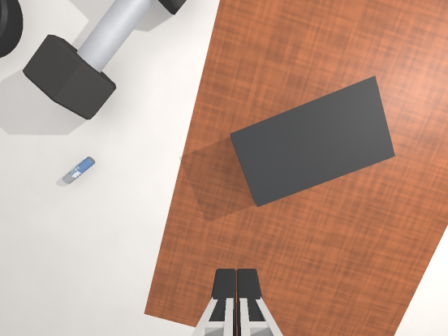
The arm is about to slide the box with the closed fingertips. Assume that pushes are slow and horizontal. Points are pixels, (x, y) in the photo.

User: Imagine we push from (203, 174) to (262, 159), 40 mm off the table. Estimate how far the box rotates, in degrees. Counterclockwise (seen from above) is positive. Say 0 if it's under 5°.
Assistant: 0
